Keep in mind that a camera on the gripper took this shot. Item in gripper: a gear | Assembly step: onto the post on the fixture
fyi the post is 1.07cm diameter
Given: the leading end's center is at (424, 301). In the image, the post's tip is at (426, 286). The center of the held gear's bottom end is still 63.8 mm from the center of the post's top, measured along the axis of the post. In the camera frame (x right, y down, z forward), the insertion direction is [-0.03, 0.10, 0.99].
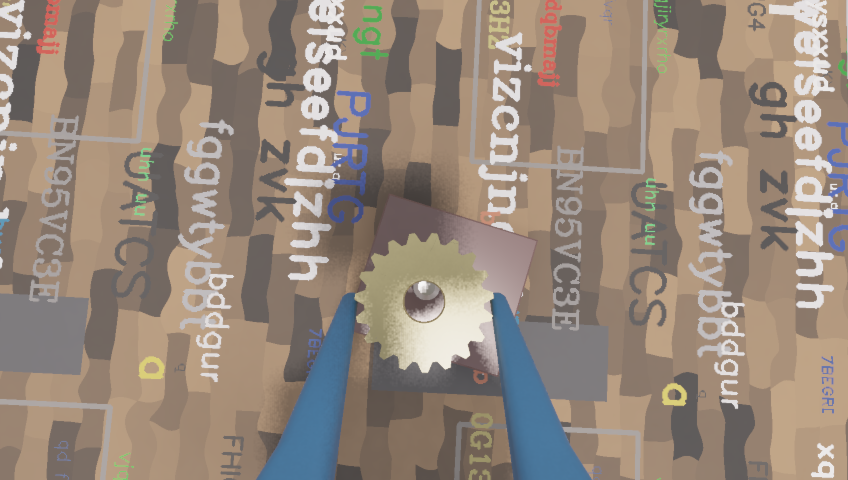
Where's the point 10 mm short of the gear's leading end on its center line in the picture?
(424, 301)
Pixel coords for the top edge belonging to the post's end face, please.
(426, 278)
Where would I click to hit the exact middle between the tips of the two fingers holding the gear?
(423, 297)
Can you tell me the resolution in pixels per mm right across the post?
2.5
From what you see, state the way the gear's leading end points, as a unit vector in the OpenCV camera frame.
[0.00, 0.10, 0.99]
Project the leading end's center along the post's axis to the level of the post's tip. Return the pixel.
(419, 299)
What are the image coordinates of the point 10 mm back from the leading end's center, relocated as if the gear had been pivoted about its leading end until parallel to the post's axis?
(425, 301)
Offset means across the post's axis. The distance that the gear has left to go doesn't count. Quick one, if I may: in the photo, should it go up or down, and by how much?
Up, 5.2 mm
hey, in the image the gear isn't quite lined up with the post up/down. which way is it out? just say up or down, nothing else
down
